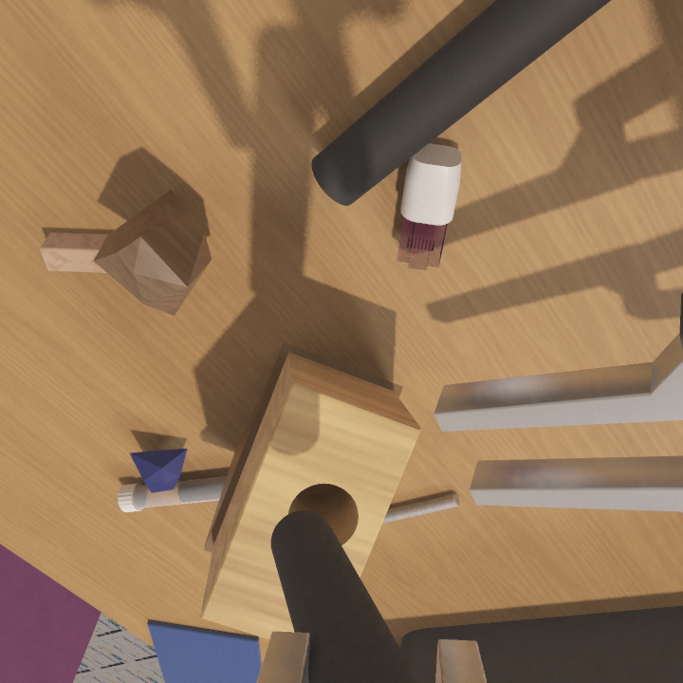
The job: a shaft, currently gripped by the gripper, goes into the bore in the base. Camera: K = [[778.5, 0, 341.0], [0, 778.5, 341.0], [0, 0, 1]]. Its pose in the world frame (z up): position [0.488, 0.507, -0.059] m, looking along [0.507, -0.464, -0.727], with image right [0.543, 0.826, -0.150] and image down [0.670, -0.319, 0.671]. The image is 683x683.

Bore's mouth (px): [323, 517]
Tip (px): [302, 541]
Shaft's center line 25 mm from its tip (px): [317, 577]
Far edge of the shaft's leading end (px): [306, 572]
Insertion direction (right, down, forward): [-0.09, -0.14, 0.99]
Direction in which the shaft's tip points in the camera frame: [-0.18, -0.05, 0.98]
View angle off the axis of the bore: 21 deg

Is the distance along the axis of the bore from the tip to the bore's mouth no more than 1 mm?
No
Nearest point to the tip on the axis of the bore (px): [329, 553]
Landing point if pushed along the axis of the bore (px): [299, 506]
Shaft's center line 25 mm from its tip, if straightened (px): [307, 589]

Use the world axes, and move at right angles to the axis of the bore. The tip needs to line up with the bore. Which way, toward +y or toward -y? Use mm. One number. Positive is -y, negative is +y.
-4

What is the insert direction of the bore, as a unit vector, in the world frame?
[0.36, -0.48, -0.80]

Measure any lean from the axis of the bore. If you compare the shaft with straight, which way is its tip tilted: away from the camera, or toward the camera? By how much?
Away from the camera, 5 degrees

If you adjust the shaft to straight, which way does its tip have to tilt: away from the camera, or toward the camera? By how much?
Toward the camera, 5 degrees

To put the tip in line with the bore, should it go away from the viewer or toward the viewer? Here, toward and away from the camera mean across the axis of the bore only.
Away

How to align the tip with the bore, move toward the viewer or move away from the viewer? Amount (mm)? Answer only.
4 mm away

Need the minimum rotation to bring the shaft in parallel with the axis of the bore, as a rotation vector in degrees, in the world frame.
[7, 2, 2]

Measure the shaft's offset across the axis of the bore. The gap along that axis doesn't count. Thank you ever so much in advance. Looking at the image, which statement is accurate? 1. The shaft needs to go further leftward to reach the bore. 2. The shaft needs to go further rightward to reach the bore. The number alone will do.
2

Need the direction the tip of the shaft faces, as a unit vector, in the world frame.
[0.37, -0.59, -0.72]

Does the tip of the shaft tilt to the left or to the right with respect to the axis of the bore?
Left

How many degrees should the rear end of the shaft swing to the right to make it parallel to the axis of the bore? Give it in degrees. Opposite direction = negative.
-6
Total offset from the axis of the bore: 7 mm
